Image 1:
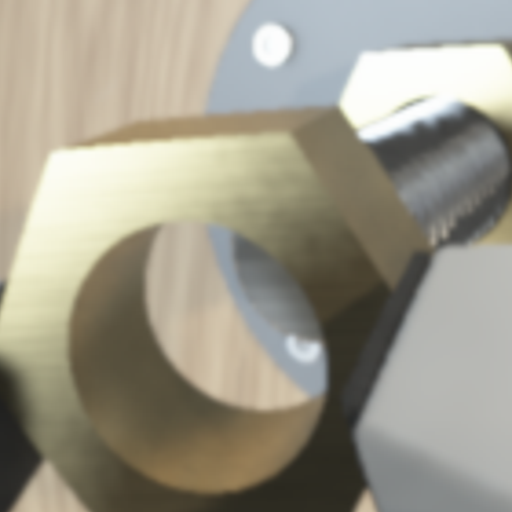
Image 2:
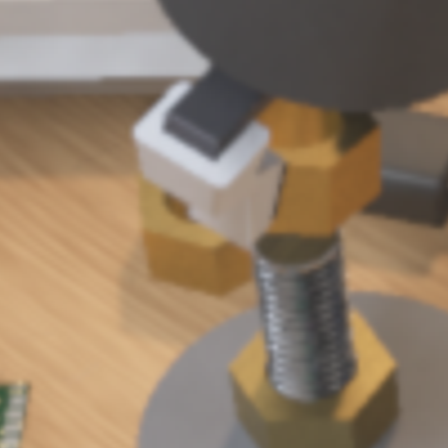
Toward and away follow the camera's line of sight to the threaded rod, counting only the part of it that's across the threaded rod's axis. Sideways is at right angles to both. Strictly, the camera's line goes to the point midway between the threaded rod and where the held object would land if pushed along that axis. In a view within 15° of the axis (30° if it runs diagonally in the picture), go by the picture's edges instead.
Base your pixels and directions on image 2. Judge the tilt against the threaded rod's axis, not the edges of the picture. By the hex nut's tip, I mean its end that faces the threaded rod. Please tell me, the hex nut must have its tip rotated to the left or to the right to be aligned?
To the right.
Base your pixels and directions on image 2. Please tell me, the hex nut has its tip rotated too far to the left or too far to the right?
Too far to the left.
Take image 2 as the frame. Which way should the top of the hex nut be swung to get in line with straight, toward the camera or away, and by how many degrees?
Toward the camera, 8°
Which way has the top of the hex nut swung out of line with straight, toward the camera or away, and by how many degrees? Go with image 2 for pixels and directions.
Away from the camera, 8°
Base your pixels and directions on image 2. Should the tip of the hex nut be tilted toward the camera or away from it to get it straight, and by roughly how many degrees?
Away from the camera, 8°
